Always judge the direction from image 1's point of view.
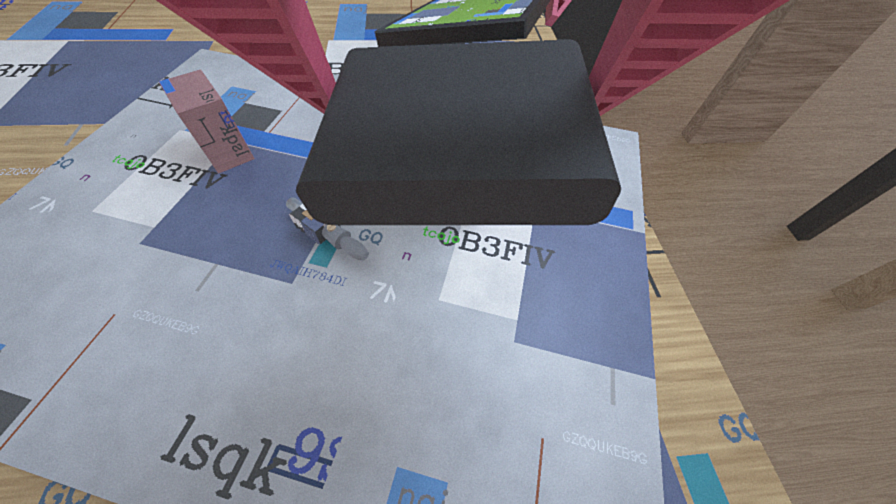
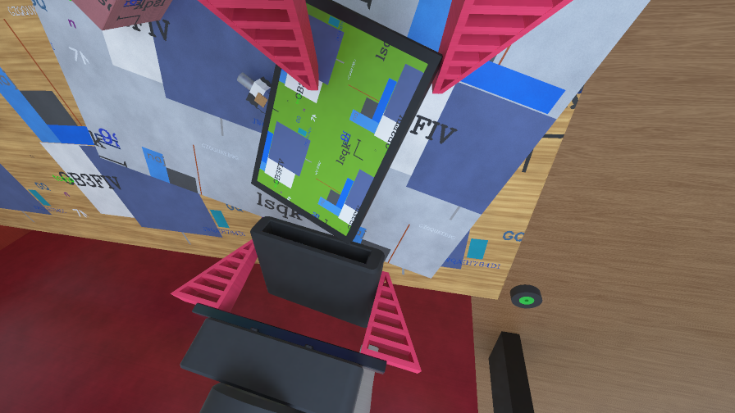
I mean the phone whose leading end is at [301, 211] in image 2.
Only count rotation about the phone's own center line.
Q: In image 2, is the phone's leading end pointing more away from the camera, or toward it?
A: Away
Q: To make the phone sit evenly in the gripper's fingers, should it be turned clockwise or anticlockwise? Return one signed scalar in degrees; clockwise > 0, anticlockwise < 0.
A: 21.5
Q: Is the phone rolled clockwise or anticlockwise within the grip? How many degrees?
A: 21.5° anticlockwise
